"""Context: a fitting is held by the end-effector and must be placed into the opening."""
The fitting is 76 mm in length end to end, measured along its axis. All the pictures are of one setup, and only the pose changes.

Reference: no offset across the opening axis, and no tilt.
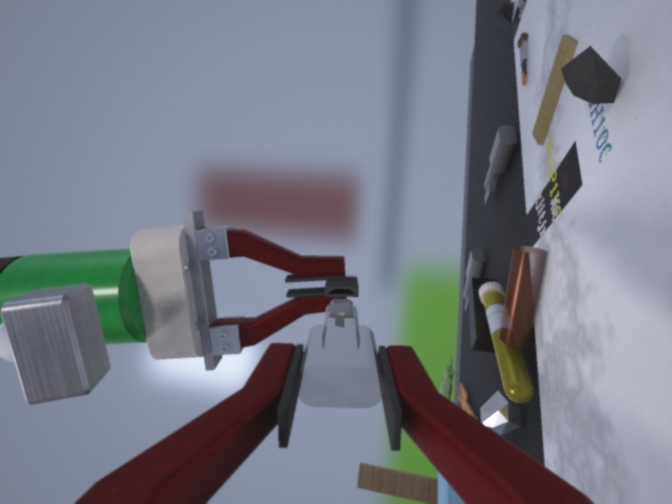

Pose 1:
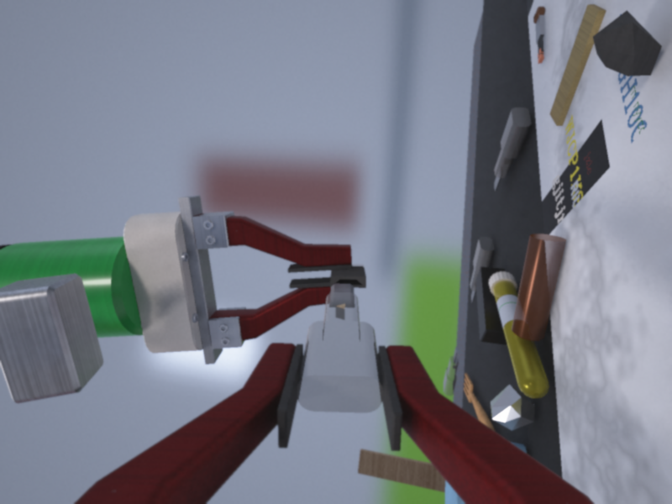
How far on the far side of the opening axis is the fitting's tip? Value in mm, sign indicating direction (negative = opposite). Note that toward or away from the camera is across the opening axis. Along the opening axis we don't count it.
-0.2
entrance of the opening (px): (348, 282)
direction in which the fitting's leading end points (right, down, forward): [0.03, -0.33, 0.94]
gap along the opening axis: 5.2 mm

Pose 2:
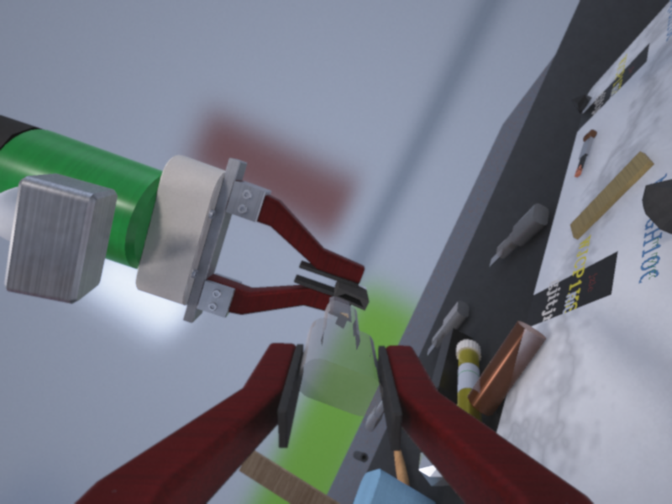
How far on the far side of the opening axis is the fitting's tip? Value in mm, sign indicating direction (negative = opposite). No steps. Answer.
-3.1
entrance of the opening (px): (351, 299)
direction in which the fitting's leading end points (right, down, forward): [0.02, -0.20, 0.98]
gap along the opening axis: 9.6 mm

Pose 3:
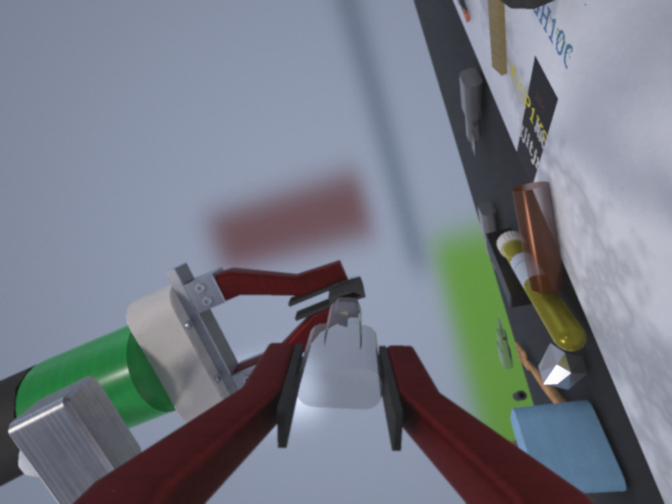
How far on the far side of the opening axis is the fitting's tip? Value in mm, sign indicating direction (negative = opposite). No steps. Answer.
0.0
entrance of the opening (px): (346, 297)
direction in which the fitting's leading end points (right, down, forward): [0.06, -0.21, 0.98]
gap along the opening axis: 2.1 mm

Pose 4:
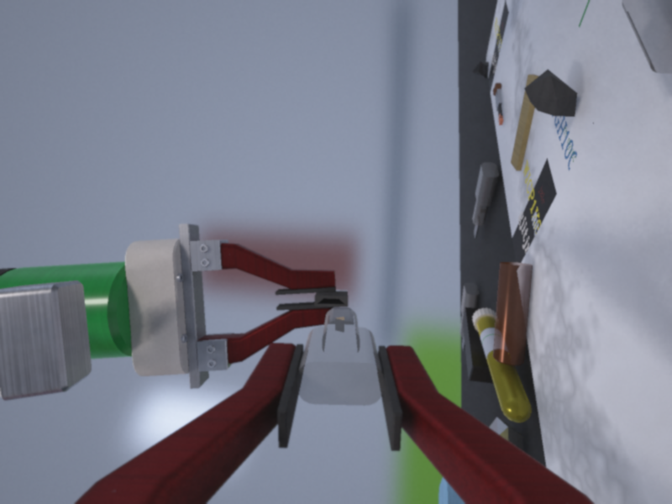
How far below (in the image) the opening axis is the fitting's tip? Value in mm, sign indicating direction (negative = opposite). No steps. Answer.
1.3
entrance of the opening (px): (331, 301)
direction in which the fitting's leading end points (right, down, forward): [0.02, -0.12, 0.99]
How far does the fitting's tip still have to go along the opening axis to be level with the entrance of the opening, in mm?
Hard to tell from nearly end-on: probably 0 to 20 mm. A look from the side would help.

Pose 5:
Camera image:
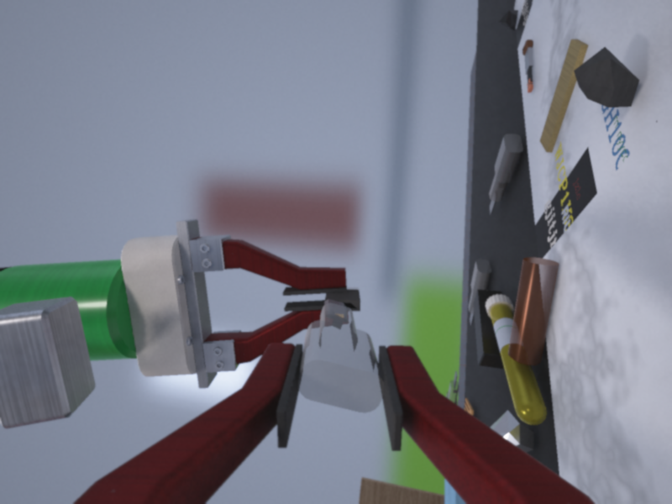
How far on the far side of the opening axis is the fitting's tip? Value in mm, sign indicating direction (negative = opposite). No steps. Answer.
-2.5
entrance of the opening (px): (342, 305)
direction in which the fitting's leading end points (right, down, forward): [-0.02, -0.18, 0.98]
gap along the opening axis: 3.2 mm

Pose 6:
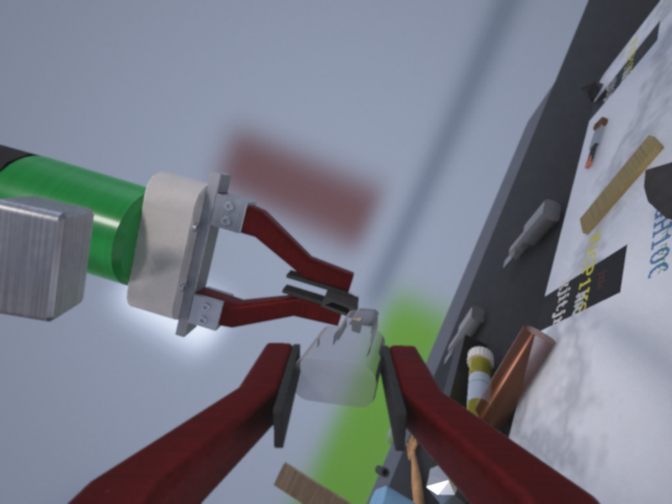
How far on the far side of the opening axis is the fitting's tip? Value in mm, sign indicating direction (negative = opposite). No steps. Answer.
-1.7
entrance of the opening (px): (339, 307)
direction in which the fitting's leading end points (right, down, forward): [0.22, -0.11, 0.97]
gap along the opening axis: 3.3 mm

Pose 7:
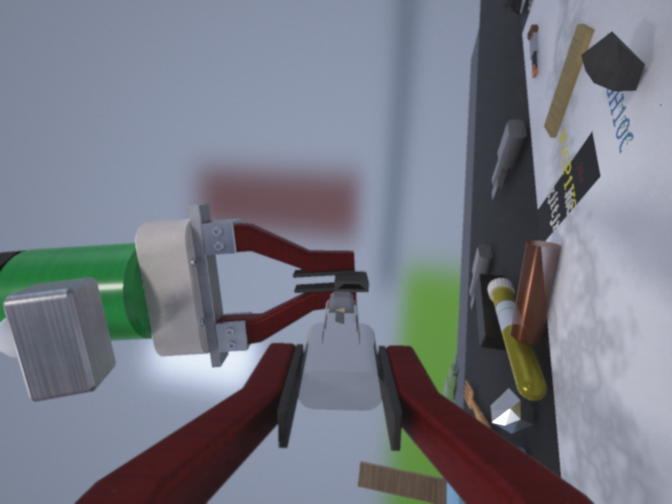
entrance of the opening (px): (351, 286)
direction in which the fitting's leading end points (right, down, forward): [0.02, -0.26, 0.97]
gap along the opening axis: 10.5 mm
